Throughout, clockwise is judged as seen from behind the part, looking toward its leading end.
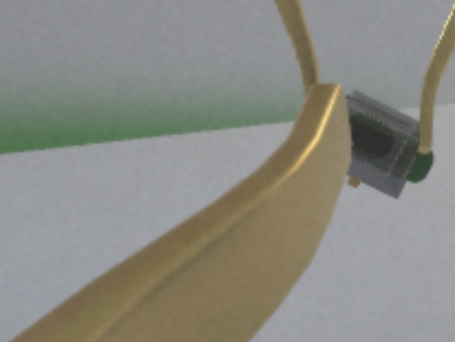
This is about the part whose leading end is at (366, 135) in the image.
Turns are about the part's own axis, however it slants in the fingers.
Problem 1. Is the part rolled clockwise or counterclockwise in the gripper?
counterclockwise
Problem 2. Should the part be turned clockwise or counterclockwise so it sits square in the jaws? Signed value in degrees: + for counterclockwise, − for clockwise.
-24
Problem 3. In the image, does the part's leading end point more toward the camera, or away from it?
toward
